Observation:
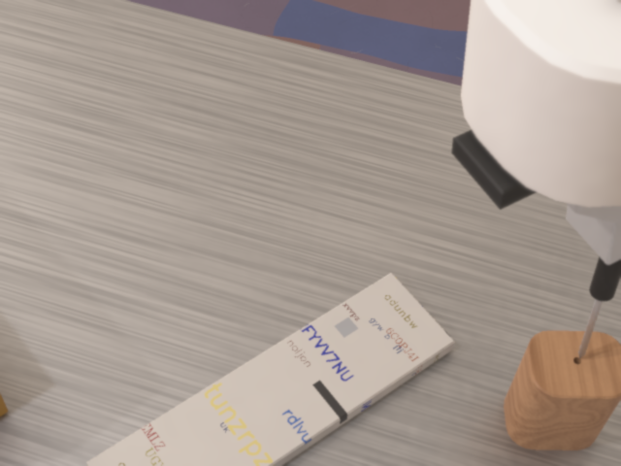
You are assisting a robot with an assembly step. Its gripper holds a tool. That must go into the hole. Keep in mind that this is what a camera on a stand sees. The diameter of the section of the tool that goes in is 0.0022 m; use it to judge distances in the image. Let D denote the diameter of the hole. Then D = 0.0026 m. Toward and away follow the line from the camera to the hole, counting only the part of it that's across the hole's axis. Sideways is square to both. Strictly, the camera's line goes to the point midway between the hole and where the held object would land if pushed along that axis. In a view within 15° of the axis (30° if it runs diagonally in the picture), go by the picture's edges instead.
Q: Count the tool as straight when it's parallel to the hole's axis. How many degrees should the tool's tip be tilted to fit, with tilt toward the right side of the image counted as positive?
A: -5°
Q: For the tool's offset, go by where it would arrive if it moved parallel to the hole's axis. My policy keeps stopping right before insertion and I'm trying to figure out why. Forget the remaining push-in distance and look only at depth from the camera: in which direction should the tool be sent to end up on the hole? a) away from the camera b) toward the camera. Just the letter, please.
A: b
